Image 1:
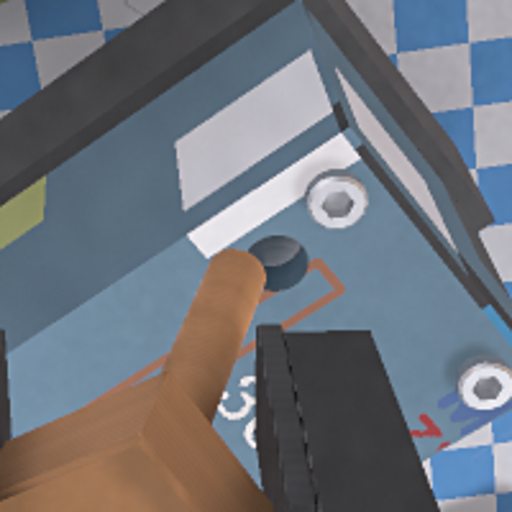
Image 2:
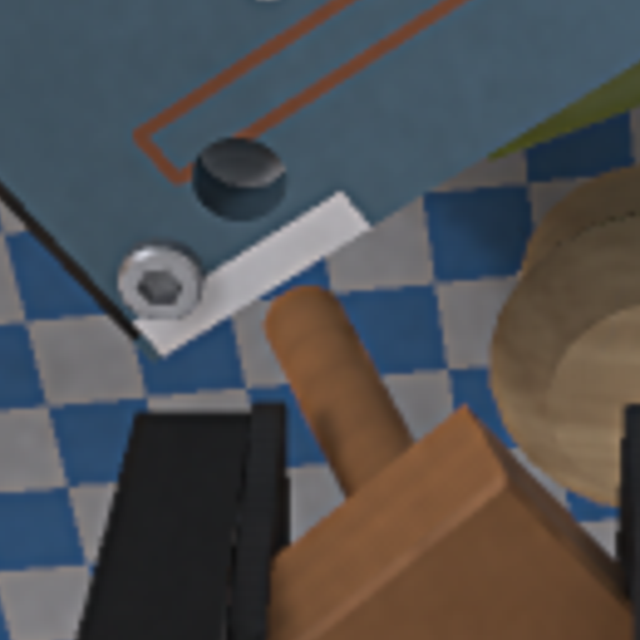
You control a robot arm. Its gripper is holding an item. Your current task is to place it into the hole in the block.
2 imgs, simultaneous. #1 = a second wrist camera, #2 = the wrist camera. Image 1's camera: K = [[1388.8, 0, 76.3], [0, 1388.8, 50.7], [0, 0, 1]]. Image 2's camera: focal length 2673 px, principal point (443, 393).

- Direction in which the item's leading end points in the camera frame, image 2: [-0.30, -0.52, 0.80]
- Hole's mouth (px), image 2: (239, 180)
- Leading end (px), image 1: (237, 273)
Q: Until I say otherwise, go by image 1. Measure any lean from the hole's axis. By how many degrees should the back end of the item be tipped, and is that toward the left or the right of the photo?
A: 19°, toward the right.
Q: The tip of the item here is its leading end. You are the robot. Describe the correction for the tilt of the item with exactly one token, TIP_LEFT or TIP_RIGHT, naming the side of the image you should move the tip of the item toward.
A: TIP_LEFT
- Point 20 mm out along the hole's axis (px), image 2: (212, 337)
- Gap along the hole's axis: 9.9 mm
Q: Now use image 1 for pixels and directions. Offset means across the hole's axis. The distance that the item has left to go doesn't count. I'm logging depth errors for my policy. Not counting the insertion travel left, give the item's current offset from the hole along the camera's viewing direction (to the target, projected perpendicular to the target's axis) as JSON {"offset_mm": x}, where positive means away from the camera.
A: {"offset_mm": -6.1}
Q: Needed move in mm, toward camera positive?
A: -6.1 mm
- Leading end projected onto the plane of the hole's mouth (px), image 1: (227, 221)
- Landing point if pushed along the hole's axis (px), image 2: (312, 244)
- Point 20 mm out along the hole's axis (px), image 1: (303, 382)
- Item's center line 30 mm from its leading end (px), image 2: (433, 573)
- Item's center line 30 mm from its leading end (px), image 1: (148, 487)
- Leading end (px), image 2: (303, 320)
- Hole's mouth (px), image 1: (276, 263)
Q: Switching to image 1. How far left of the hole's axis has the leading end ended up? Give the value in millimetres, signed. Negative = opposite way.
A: 4.0
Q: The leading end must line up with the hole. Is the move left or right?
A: Right
